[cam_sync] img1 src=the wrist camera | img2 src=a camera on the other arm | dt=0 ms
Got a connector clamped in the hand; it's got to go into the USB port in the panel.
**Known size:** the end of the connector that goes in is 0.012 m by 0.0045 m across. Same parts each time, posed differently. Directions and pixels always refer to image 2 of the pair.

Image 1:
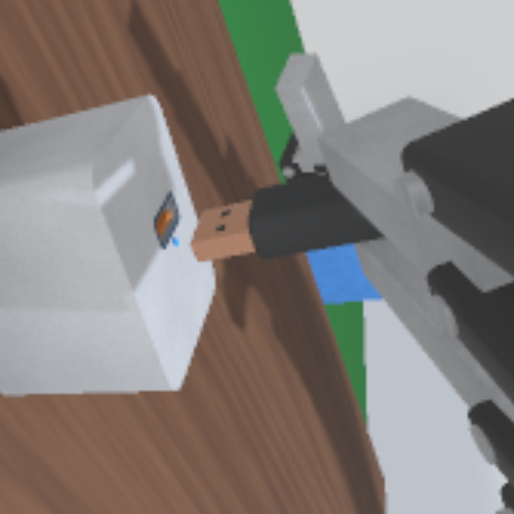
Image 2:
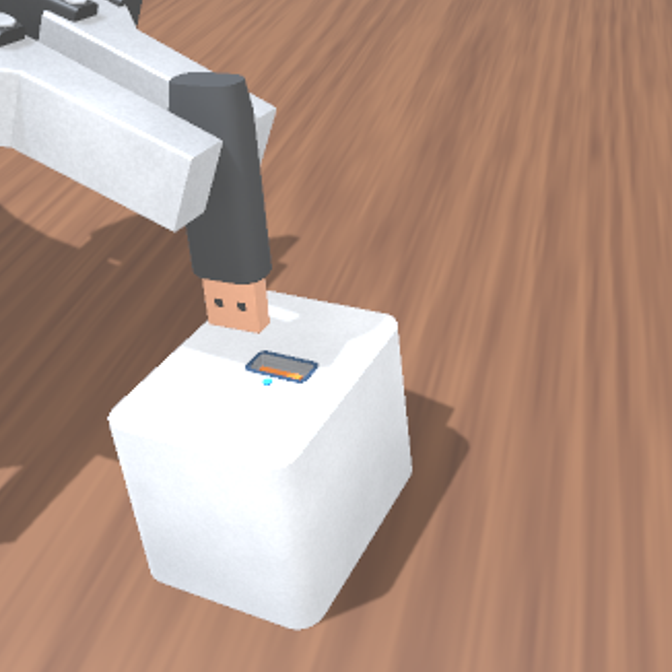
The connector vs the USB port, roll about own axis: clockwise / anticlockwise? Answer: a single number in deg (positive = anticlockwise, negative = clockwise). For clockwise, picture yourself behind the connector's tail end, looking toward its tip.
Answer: 3

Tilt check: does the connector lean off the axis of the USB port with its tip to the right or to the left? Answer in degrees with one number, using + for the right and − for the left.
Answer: -3

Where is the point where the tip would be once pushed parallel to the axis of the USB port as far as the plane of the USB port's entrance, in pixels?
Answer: (246, 360)

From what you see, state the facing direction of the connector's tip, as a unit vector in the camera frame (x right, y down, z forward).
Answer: [0.04, 0.92, 0.38]

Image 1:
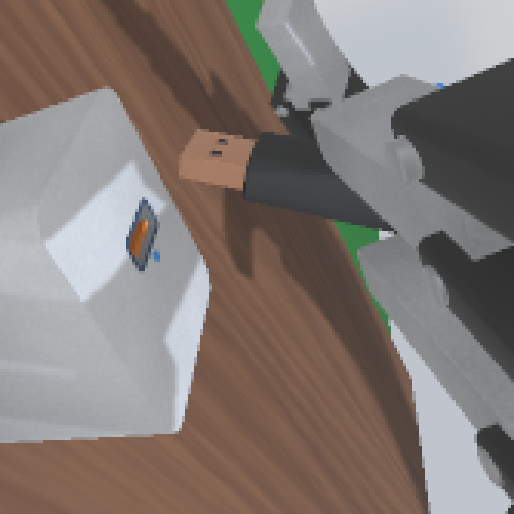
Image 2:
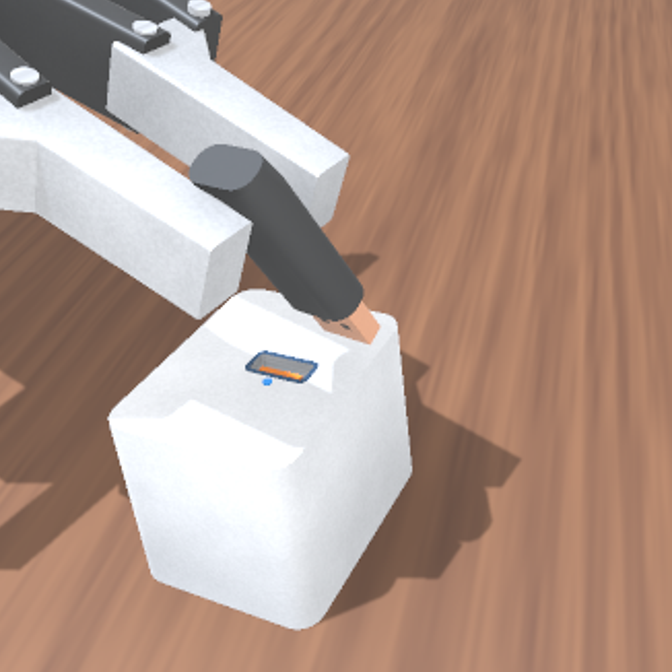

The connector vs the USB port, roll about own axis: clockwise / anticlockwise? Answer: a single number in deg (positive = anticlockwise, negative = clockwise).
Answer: -9

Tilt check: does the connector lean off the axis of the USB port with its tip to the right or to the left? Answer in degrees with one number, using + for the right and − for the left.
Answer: 20

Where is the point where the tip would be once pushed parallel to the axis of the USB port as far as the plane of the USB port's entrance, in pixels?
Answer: (356, 363)

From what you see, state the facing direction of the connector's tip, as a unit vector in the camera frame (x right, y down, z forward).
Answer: [0.35, 0.61, 0.71]

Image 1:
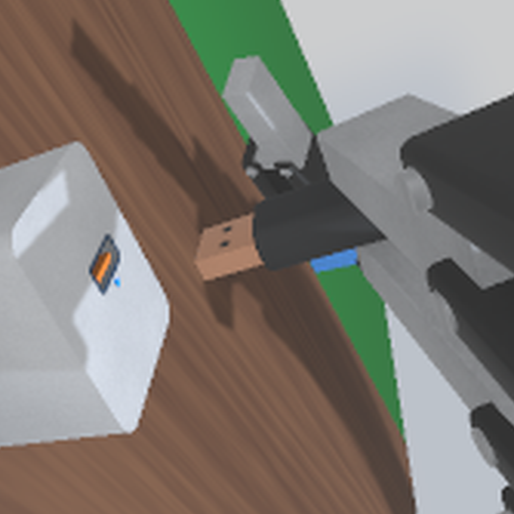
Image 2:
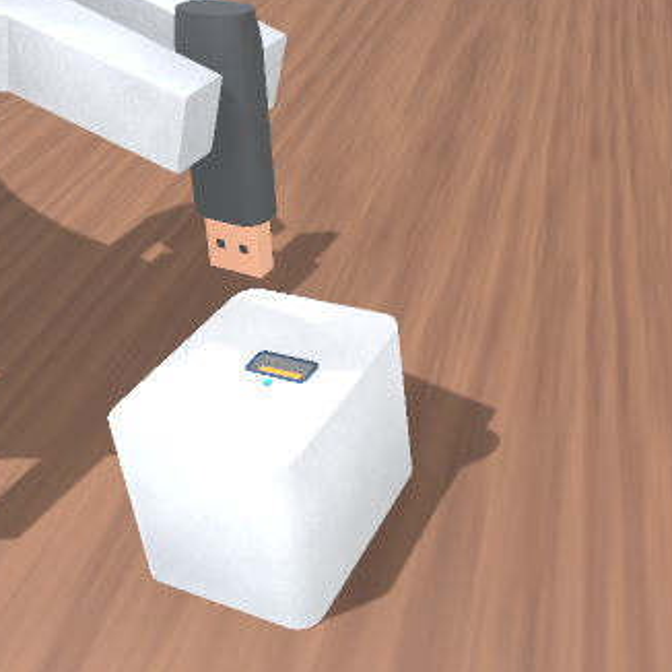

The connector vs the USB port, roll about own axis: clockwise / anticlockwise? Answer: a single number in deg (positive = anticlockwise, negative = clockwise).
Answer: -2

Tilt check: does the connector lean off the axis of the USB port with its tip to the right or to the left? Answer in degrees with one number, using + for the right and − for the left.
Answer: -4

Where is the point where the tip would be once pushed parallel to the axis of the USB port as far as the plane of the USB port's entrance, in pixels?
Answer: (259, 363)

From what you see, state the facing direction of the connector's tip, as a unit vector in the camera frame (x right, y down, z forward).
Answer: [0.01, 0.90, 0.43]

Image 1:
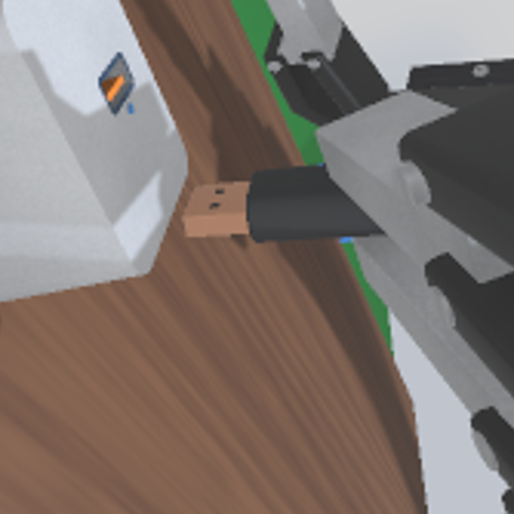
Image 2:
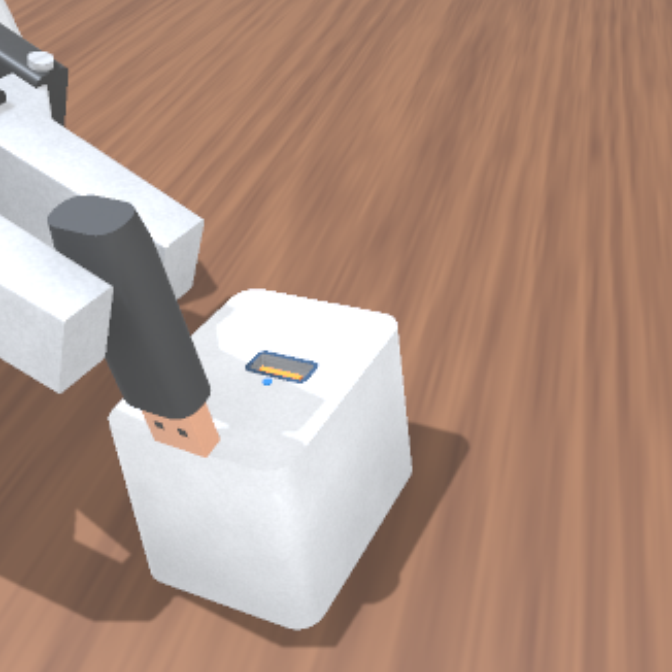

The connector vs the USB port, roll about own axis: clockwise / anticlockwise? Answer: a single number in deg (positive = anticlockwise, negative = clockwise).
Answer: -3

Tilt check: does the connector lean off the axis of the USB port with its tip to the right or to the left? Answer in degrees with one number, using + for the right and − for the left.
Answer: 6

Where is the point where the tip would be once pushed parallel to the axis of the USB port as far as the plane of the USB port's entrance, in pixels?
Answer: (190, 454)

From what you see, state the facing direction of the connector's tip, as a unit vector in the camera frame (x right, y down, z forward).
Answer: [0.14, 0.81, 0.57]

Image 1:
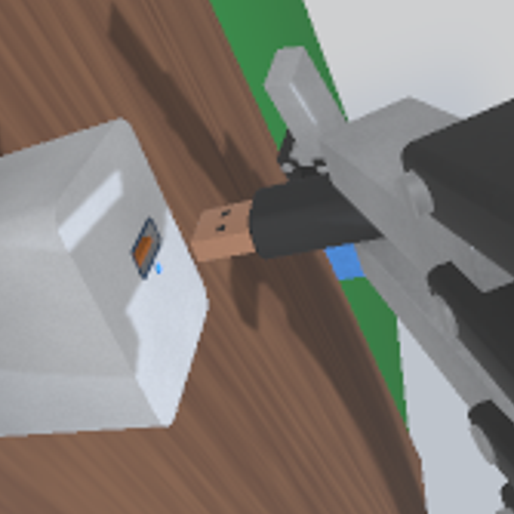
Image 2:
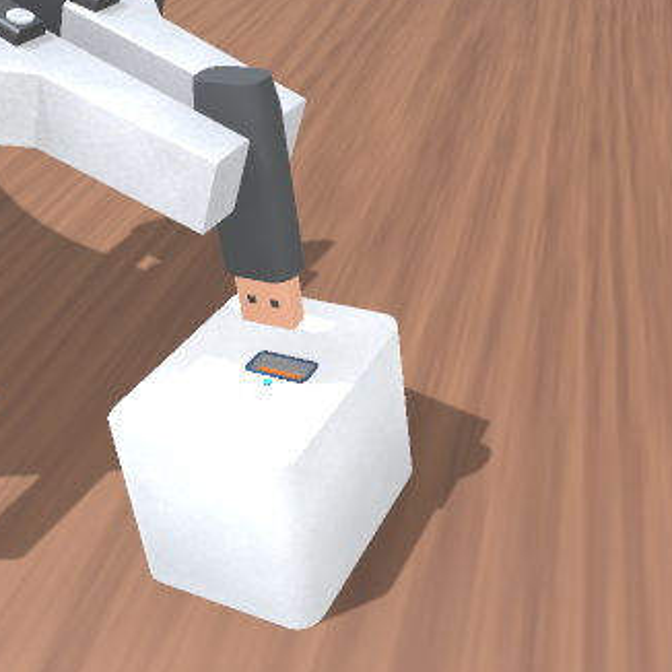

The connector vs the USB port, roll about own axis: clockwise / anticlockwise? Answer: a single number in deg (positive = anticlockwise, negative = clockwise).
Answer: 0

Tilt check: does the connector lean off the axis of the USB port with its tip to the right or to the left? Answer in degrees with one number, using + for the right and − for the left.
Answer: 0

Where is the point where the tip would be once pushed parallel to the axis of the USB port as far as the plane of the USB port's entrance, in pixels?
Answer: (281, 366)

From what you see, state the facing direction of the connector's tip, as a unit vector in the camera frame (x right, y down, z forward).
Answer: [0.07, 0.89, 0.45]
